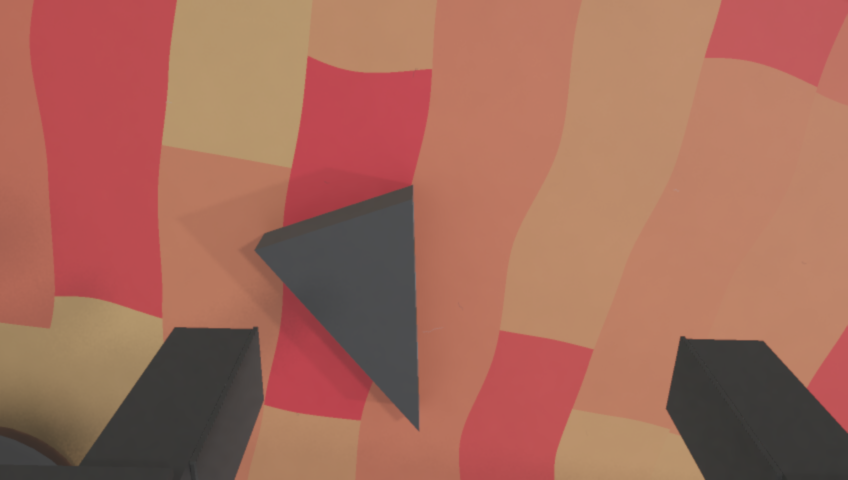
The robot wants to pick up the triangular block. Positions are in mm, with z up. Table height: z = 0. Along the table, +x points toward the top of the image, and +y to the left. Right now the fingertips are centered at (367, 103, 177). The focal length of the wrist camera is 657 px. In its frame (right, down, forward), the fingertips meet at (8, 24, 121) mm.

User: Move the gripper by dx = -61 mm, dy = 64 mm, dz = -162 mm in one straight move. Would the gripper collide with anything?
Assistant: Yes

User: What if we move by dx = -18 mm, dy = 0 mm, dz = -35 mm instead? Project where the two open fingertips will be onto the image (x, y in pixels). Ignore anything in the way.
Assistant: (301, 347) and (611, 354)

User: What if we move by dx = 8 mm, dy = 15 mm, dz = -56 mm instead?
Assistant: (248, 217) and (542, 225)

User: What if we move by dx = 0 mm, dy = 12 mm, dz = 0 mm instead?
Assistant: (198, 363) and (609, 372)

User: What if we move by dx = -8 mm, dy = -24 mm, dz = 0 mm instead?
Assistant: (395, 401) and (794, 410)
